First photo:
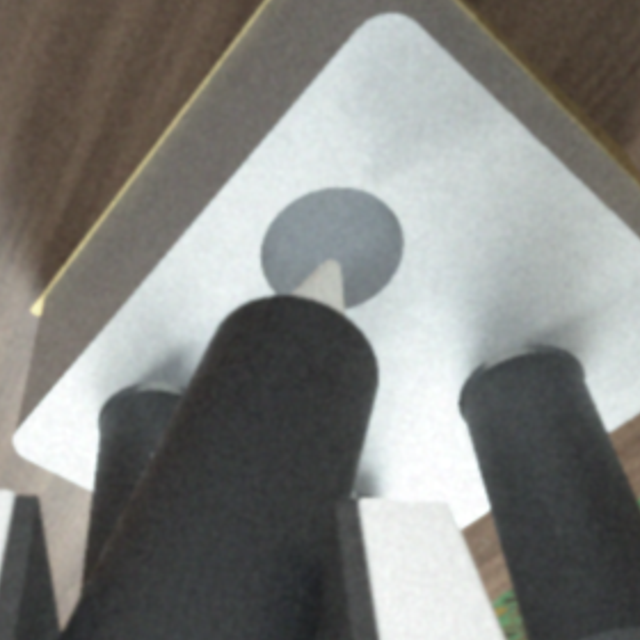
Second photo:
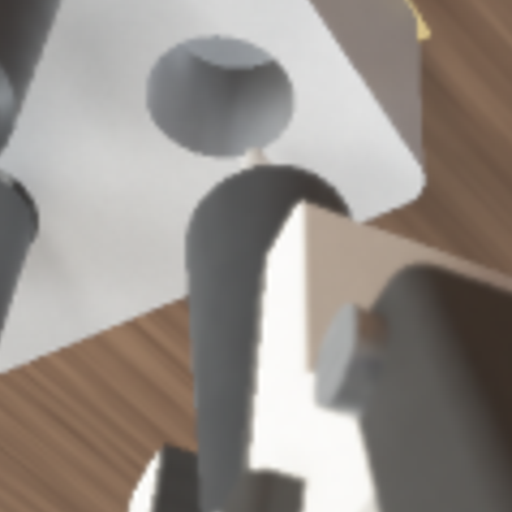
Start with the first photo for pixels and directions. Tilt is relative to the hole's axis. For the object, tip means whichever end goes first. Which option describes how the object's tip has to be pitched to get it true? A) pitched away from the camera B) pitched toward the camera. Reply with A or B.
B
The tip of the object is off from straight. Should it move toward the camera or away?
toward
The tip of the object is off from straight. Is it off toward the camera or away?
away
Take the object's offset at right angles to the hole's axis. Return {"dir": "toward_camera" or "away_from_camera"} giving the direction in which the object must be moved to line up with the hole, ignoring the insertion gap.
{"dir": "away_from_camera"}
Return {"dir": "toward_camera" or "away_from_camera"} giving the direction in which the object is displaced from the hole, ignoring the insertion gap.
{"dir": "toward_camera"}
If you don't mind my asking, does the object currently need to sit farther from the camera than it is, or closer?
farther
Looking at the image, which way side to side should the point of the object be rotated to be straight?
Left
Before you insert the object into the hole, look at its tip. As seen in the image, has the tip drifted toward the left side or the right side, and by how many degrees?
The right side, 15 degrees
